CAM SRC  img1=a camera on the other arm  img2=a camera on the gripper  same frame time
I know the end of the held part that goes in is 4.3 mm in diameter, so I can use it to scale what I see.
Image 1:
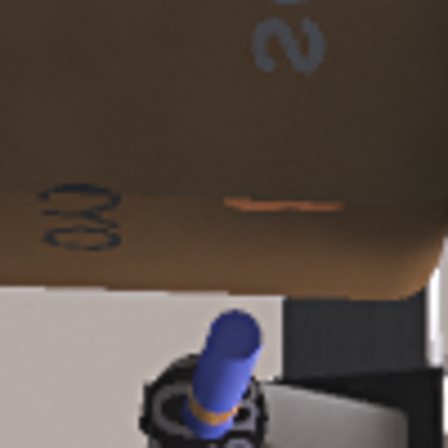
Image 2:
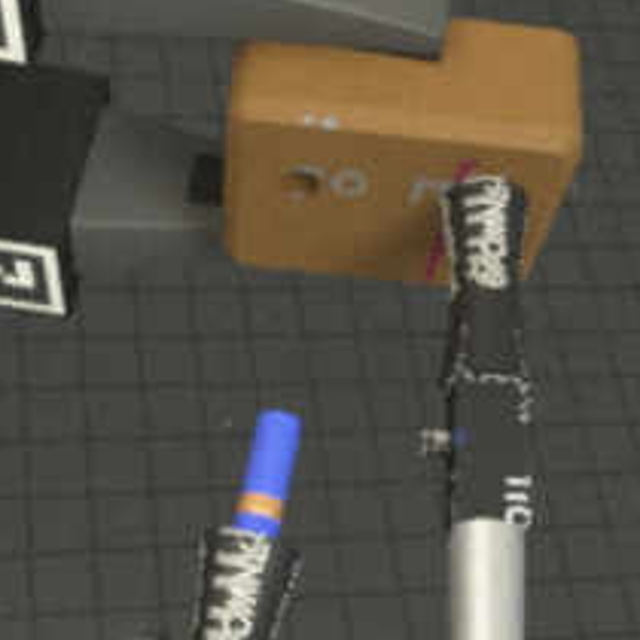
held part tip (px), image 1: (236, 335)
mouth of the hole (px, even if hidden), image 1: (255, 172)
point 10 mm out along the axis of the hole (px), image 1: (249, 233)
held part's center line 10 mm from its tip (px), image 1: (215, 393)
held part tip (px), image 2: (280, 419)
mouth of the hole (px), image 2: (299, 184)
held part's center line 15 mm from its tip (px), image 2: (249, 559)
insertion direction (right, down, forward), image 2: [0.06, -0.89, 0.46]
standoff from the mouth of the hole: 30 mm
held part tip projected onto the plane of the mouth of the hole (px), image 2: (299, 185)
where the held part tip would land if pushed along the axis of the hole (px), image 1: (253, 172)
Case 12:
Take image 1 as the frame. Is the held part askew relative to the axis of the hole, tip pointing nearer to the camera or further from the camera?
further
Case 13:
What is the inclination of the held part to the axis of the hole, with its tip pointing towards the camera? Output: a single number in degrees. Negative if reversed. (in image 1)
-8
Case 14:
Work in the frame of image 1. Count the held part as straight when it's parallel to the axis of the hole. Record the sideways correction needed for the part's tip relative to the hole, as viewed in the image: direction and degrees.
Left, 7°
